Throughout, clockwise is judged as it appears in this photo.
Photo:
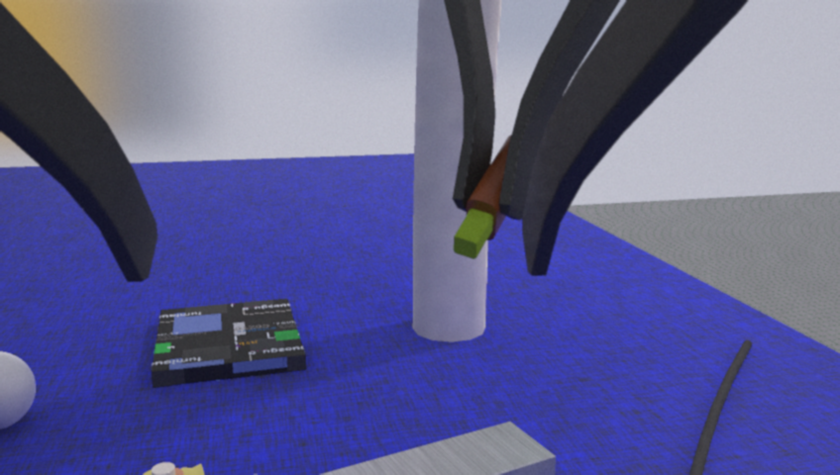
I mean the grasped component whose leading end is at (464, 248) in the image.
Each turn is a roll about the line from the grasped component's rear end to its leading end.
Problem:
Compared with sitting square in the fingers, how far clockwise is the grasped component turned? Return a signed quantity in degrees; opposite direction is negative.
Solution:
14

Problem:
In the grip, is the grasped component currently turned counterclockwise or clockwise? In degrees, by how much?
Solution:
14° clockwise
